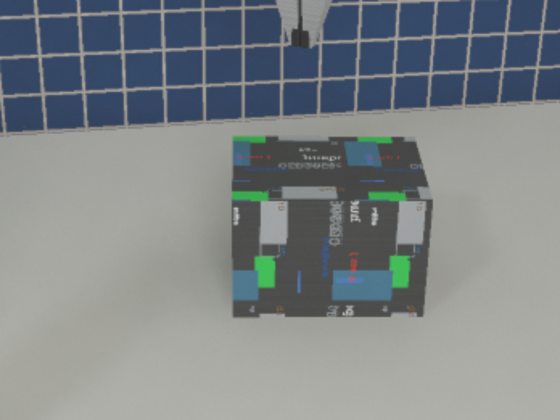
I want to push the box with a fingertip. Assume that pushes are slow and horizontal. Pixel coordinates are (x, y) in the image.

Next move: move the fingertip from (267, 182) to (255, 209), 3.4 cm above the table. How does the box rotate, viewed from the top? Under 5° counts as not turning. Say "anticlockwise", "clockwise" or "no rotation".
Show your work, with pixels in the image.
In the image, it goes mostly down.
The center of mass is at (326, 224).
The push's line passes left of the center of mass.
Pushing down, left of the center of mass, turns it counterclockwise.
Answer: anticlockwise
